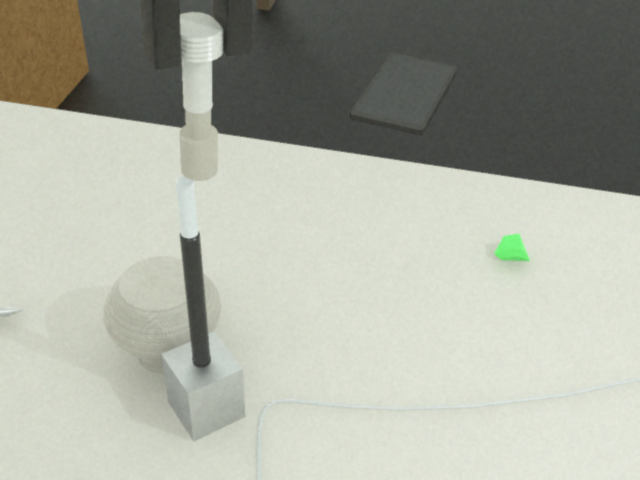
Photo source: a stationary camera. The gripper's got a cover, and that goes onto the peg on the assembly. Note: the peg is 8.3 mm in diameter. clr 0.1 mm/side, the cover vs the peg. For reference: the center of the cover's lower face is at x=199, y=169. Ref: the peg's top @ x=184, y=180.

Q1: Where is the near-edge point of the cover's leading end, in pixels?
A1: x=200, y=181

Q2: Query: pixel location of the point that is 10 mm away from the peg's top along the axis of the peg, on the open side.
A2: x=182, y=162

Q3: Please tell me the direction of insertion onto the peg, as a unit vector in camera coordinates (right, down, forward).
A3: [-0.02, 0.76, 0.65]

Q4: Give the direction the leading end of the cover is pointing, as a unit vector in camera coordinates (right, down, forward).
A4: [-0.07, 0.74, 0.67]

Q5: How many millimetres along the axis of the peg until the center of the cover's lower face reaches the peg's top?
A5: 10.1 mm

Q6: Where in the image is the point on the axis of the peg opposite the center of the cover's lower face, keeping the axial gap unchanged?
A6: x=182, y=162

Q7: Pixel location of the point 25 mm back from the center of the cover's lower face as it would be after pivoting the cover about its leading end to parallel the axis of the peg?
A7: x=195, y=123

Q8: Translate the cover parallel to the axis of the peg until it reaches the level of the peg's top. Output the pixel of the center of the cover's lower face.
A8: x=200, y=187

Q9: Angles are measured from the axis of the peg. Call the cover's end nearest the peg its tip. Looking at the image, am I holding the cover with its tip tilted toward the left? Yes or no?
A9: Yes

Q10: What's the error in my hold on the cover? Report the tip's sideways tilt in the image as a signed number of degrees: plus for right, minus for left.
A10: -3°

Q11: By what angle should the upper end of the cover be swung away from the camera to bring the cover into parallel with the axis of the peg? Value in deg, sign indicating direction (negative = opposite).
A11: 3

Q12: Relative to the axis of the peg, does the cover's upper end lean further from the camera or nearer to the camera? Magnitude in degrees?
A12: 3 degrees nearer

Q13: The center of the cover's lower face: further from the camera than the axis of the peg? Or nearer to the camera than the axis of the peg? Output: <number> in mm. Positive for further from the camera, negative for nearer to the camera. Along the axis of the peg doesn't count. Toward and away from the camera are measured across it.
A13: -6.9

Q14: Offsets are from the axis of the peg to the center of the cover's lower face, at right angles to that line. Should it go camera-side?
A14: No.
